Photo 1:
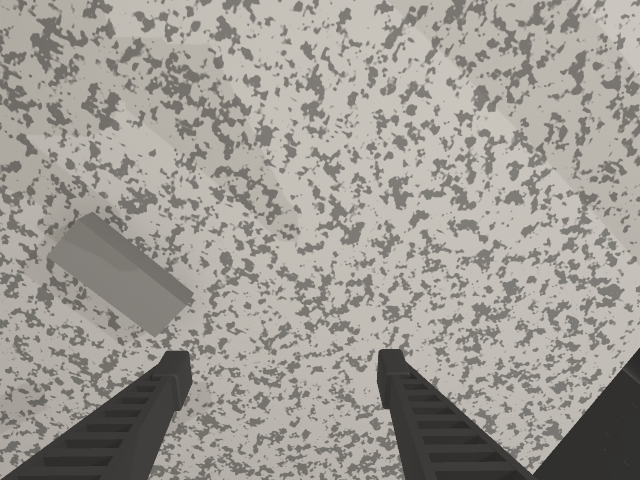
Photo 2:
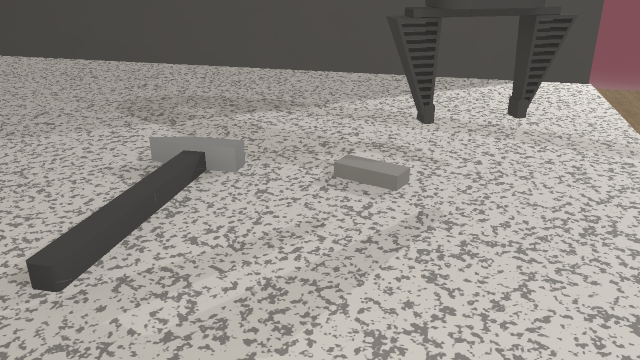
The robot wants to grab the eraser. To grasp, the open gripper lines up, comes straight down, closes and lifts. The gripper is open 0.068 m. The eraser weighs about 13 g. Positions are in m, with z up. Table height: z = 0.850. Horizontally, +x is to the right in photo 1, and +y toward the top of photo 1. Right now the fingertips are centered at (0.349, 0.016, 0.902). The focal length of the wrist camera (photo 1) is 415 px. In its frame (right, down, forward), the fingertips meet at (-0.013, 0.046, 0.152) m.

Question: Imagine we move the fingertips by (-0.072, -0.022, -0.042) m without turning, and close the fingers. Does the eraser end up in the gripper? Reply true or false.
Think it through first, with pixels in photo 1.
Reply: Open fingertips: (67, 354) and (211, 353)
Their height above the table: 0.009 m
Way in: clear.
Between the pads: nothing. They close 0.005 m to the side of it.
Answer: false

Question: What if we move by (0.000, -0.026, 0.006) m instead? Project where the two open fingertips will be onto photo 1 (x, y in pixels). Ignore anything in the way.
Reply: (193, 435) and (376, 434)

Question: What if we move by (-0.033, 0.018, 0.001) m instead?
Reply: (91, 325) and (287, 325)

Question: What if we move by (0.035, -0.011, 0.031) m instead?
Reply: (284, 459) and (506, 457)

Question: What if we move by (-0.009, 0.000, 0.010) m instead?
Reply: (157, 385) and (356, 383)
